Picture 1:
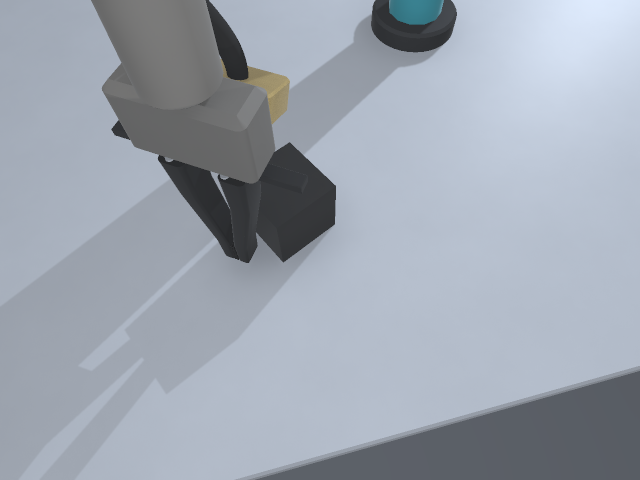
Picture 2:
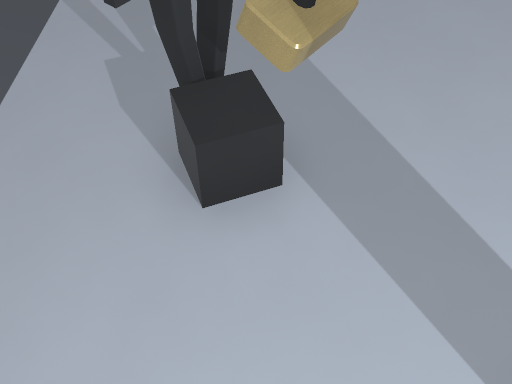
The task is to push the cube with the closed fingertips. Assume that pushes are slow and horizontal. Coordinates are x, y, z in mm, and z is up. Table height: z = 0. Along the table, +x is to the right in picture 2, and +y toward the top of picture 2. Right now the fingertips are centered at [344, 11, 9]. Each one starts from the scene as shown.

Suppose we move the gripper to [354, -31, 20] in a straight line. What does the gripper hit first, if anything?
The cube

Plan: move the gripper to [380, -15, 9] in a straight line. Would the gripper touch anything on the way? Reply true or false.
true

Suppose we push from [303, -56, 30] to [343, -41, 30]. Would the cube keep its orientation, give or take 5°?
Yes.

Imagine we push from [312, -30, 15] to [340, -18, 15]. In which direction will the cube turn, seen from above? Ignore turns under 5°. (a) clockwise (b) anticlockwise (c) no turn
a

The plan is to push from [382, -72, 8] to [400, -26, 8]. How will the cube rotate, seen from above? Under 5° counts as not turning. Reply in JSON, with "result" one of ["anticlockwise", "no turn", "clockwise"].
{"result": "anticlockwise"}

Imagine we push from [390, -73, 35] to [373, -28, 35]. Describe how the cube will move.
It slides, and turns counterclockwise by about 35° (seen from above).

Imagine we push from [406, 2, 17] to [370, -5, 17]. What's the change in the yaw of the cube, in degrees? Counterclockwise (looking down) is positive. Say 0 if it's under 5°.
30

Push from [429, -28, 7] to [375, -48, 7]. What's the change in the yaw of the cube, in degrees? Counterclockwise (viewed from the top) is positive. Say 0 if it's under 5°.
-42

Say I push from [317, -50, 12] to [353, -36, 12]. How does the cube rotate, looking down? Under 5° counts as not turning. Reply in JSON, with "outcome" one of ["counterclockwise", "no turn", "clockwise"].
{"outcome": "no turn"}

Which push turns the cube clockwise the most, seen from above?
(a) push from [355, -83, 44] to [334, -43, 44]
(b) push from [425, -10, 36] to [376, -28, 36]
(a)
